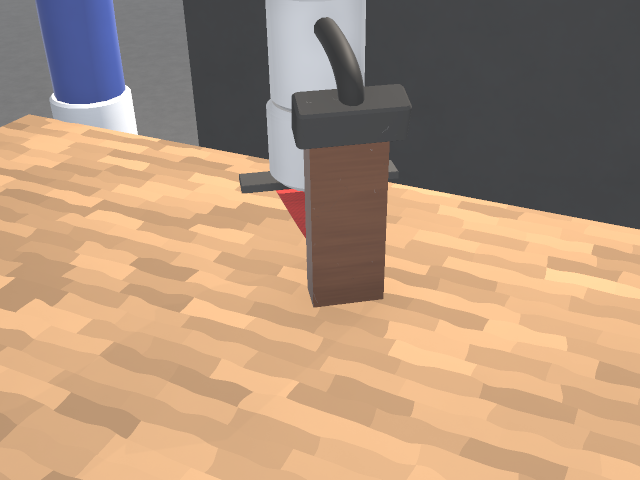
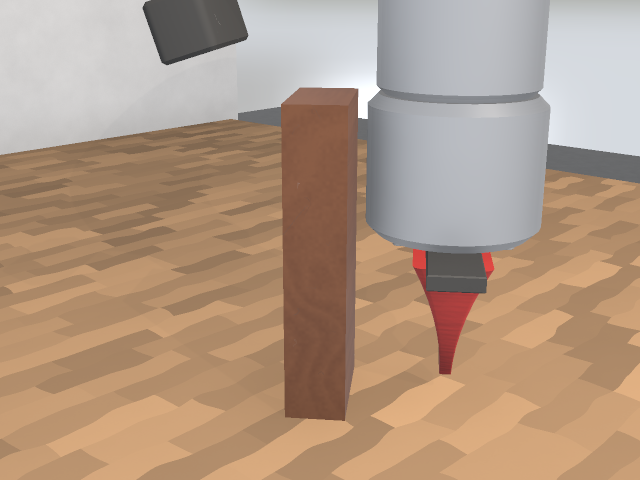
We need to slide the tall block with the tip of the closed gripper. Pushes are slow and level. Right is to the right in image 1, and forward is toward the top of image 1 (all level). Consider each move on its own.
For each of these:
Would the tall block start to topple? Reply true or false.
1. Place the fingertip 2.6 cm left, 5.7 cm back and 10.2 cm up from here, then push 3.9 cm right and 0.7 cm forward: true
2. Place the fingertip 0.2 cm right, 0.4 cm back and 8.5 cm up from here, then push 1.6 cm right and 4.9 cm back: true
